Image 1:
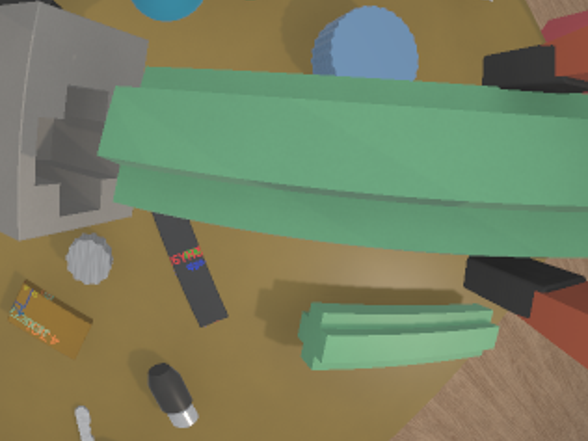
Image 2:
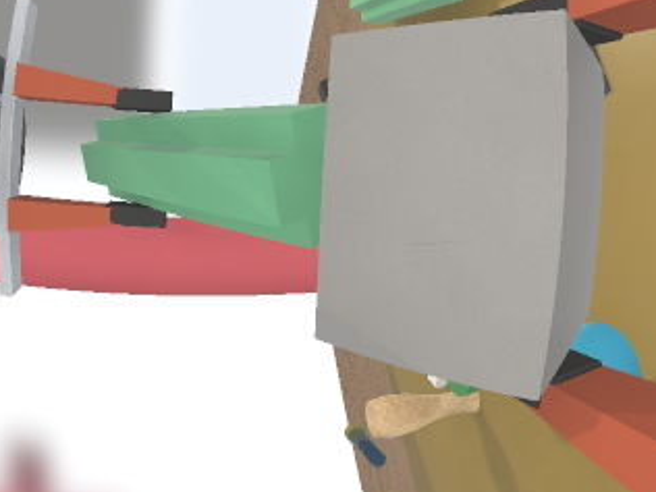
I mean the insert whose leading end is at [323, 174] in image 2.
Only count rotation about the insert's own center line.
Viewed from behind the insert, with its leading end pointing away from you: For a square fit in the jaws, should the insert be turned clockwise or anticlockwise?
Anticlockwise
